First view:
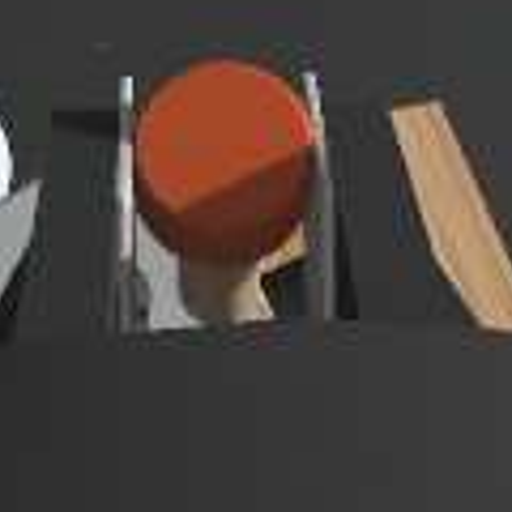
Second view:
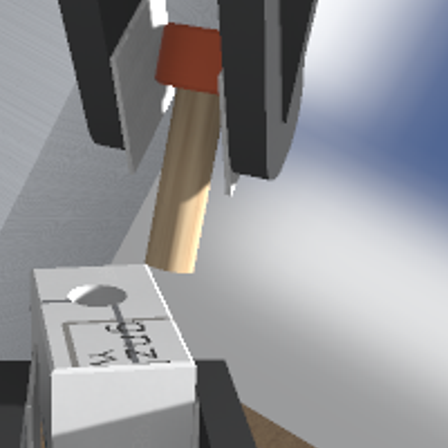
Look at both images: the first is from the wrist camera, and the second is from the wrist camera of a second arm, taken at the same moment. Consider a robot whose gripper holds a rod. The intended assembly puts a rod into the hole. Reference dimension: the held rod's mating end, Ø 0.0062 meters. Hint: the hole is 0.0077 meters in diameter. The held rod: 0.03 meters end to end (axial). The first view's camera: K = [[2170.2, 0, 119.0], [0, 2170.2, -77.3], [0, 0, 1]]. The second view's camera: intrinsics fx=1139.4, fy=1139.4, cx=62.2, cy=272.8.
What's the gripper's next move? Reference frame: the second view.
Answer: Tilt the rod's back end 9° left and 9° towards the camera, pivoting on its leading end. Move the rod 9.1 mm left and 3.2 mm away from the camera. Then push it straight in.
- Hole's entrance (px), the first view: (103, 300)
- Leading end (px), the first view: (218, 287)
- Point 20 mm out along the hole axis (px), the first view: (62, 272)
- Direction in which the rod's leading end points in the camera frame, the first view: [0.03, 0.46, 0.89]
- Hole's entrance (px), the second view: (97, 295)
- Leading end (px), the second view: (168, 266)
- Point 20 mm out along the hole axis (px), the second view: (97, 146)
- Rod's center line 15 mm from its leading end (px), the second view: (191, 148)
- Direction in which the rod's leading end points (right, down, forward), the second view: [-0.16, 0.96, 0.21]
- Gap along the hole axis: 5.4 mm
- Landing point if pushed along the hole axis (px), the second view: (168, 305)
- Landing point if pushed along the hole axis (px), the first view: (225, 294)
